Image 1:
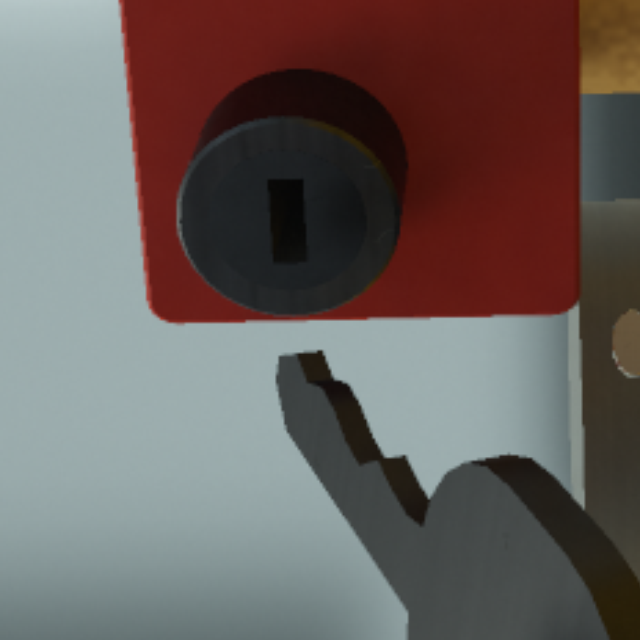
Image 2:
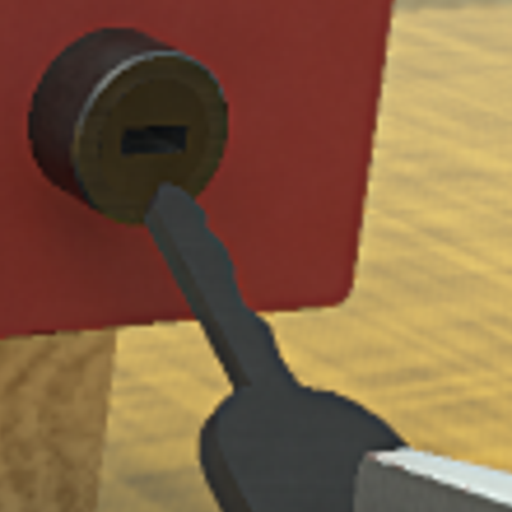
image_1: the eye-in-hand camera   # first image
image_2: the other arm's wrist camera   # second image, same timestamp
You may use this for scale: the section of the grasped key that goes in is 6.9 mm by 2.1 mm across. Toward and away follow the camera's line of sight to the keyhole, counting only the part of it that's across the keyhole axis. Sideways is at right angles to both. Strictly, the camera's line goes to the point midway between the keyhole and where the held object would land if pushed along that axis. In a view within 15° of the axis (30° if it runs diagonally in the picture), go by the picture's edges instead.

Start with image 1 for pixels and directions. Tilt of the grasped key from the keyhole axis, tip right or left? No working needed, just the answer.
left
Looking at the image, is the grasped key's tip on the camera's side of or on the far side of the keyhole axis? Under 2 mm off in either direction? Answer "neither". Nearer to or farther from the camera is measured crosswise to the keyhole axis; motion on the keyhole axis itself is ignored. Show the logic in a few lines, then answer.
Image 1: tip at (290, 366), keyhole at (287, 220)
Image 2: tip at (164, 192), keyhole at (154, 139)
Let g be the gap along the axis, d the offset away from image 1's camera, and s the offset to the right in image 1
s ≈ 2.8 mm
In image 1 it looks 10.4 mm out along the axis: 0.5 g + 0.86 d - 0.02 s = 10.4
In image 2 it looks 3.3 mm out along the axis: 0.59 g - 0.79 d + 0.17 s = 3.3
Solving: g = 11.8 mm, d = 5.3 mm
Answer: far side
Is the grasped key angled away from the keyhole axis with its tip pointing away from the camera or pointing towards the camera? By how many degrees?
away, 8 degrees
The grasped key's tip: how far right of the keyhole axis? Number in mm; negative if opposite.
2.8
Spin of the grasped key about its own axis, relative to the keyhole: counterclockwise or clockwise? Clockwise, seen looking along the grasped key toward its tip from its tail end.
clockwise
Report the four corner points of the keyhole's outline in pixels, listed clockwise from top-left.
(267, 179), (302, 178), (307, 262), (273, 262)
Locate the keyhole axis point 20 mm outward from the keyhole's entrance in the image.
(250, 364)
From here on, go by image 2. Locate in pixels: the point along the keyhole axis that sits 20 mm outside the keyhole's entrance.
(263, 202)
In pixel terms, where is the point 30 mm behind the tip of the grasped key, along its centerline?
(298, 438)
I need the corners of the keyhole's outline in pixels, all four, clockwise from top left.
(122, 127), (188, 124), (184, 151), (119, 155)
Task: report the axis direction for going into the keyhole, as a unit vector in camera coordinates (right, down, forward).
[-0.50, -0.25, 0.83]
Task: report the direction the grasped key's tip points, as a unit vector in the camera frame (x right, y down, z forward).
[-0.38, -0.68, 0.62]
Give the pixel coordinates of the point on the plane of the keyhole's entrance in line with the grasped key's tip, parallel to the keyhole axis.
(103, 155)
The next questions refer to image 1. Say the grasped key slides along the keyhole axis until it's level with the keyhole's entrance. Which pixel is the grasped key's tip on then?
(308, 282)
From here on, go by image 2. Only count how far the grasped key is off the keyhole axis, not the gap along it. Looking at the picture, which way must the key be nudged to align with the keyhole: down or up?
Up
